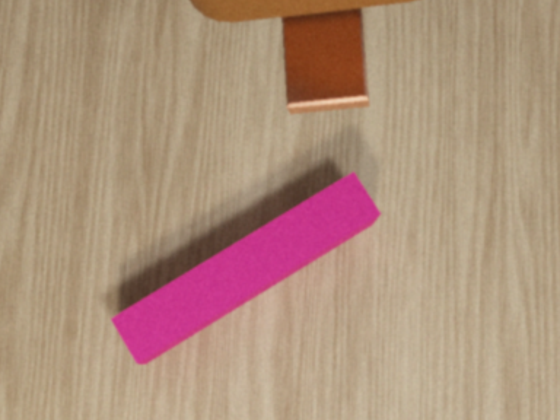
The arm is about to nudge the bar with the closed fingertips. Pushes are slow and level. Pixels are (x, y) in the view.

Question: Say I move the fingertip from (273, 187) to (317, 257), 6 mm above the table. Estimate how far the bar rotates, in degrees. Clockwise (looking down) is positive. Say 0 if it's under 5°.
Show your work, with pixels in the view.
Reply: In the view, it goes mostly down.
The center of mass is at (247, 269).
The push's line passes right of the center of mass.
Pushing down, right of the center of mass, turns it clockwise.
Answer: 27
